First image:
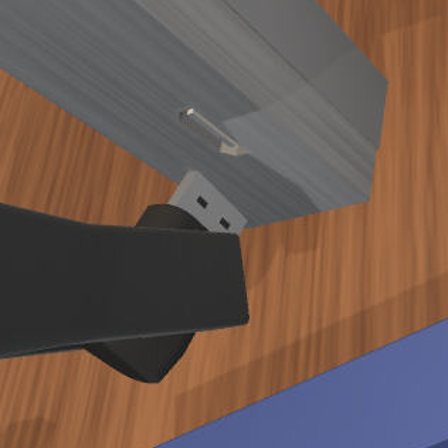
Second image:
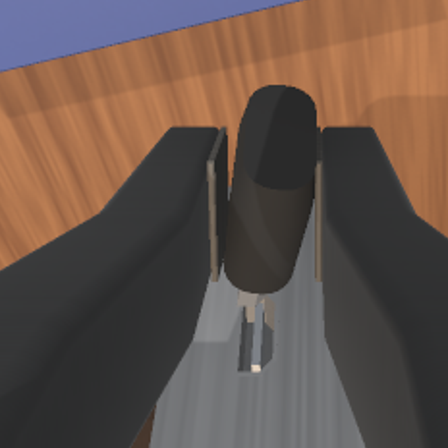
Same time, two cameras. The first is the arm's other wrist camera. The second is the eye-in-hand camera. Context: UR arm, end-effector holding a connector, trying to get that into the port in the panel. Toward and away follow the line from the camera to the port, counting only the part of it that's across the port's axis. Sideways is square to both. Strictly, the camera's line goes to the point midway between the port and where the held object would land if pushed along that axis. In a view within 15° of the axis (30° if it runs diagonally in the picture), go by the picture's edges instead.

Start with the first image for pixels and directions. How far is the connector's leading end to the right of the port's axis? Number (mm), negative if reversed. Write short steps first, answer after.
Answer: Tip at x=215, y=196, port at x=211, y=134
Gap along the axis ≈ 11.3 mm
Pushed straight in, it lands at x=227, y=146
Its miss has a component of 19.1 px to the right
Scale that way ≈ 5.64 px/mm
Offset = 19.1 / 5.64 = 3.4 mm
=> 3.4
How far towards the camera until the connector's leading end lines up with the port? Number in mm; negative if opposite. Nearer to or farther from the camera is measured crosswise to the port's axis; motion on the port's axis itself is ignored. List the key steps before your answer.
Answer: The first image: tip at x=215, y=196, port at x=211, y=134
The second image: tip at x=254, y=264, port at x=257, y=330
Let g be the gap along the axis, d the offset away from the first image's camera, and s the offset to the right in the first image
s ≈ 3.4 mm
In the first image it looks 10.9 mm out along the axis: 0.84 g + 0.54 d - 0.01 s = 10.9
In the second image it looks 0.3 mm across the axis (right is positive): 0.84 d - 0.54 s = 0.3
Solving: g = 11.4 mm, d = 2.5 mm
=> 2.5
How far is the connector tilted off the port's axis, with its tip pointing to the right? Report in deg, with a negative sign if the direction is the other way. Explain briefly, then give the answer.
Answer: Tip at x=215, y=196
30 mm back along its center line: x=133, y=333
If it were straight, that would be at x=178, y=347
The difference has a component of 47.9 px to the left
At about 6.49 px/mm, that's 47.9 / 6.49 = 7.4 mm
Its rear end leans asin(7.4 / 30) = 14° that way, so its tip points to the right
=> 14
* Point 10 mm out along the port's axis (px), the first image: x=199, y=179
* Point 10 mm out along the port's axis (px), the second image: x=254, y=292
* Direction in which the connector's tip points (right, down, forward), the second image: [-0.15, 0.63, 0.76]
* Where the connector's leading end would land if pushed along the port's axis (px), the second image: x=257, y=307
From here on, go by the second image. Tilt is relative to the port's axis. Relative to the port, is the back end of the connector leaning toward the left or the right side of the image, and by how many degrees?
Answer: Toward the right side, 7 degrees
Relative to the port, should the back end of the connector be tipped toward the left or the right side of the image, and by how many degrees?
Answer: Toward the left side, 7 degrees
